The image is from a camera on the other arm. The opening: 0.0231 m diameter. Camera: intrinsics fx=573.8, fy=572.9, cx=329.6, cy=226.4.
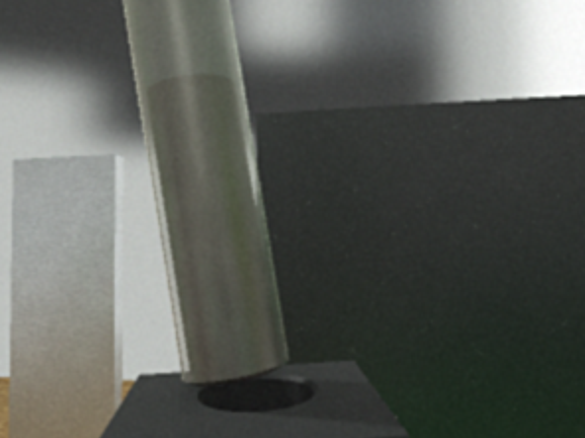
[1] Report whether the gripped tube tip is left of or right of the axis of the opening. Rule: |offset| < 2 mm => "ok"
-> Left
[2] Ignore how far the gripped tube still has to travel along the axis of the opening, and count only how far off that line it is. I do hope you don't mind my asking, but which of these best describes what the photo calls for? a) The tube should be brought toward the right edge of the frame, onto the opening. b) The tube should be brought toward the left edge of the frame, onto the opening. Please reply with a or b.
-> a
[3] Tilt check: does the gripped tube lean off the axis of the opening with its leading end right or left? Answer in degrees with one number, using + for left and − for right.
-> -8
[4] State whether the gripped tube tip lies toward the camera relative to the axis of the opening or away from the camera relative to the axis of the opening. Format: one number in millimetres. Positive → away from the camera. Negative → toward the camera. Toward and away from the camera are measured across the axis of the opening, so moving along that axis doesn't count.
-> 1.2
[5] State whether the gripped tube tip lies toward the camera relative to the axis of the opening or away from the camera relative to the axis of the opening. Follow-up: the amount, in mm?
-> Away, 1.2 mm
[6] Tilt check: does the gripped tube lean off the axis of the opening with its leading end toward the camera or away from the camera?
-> Toward
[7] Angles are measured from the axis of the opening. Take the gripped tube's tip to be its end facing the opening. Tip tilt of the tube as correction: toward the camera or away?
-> As correction, the tip should be tilted 6° away from the camera.
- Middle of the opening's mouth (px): (258, 391)
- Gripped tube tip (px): (237, 372)
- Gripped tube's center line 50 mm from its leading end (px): (199, 137)
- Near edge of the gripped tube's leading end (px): (235, 382)
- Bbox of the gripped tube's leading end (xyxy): [188, 361, 284, 386]
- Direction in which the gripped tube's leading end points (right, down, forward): [0.17, 0.98, -0.05]
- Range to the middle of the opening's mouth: 12.4 cm
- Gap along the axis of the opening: 3.7 mm
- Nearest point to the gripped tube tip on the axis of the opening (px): (258, 373)
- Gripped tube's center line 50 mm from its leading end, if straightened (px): (230, 130)
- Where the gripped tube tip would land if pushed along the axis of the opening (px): (237, 390)
